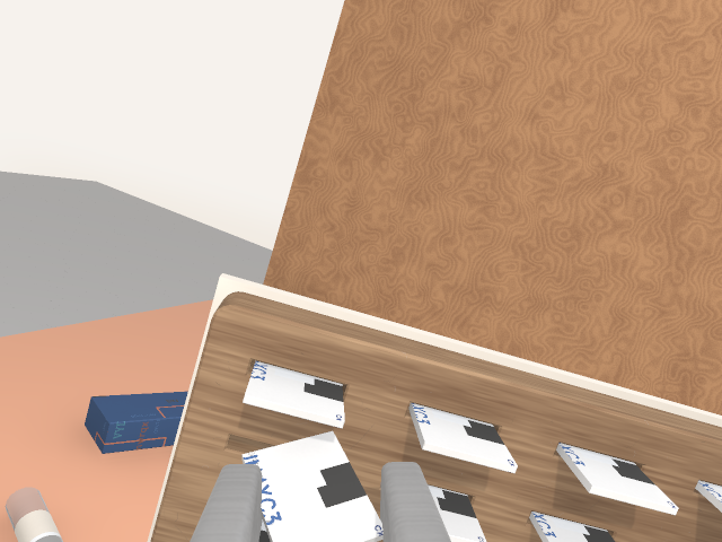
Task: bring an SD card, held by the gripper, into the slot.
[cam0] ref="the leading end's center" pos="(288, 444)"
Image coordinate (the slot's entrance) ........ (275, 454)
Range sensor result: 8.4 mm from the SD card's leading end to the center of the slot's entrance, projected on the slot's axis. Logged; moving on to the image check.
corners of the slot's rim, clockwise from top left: (229, 435), (323, 459), (319, 472), (226, 449)
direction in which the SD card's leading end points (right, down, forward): [-0.41, -0.50, 0.76]
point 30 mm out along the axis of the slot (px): (263, 523)
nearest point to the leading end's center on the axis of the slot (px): (272, 470)
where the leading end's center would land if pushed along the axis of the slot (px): (290, 429)
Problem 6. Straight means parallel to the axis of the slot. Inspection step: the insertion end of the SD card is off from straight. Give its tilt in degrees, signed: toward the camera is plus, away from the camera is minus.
18°
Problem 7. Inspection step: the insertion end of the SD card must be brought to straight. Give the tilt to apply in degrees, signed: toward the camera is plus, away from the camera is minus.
-18°
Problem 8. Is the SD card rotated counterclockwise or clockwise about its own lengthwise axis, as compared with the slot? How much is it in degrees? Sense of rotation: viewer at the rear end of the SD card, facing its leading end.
counterclockwise, 16°
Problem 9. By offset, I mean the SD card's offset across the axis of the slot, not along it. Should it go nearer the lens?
No
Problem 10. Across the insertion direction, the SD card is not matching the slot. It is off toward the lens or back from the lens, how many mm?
Toward the lens, 8 mm.
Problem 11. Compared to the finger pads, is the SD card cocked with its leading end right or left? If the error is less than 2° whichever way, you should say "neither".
left
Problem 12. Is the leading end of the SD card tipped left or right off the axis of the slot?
left
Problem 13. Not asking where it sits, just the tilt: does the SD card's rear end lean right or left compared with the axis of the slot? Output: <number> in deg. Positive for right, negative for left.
24
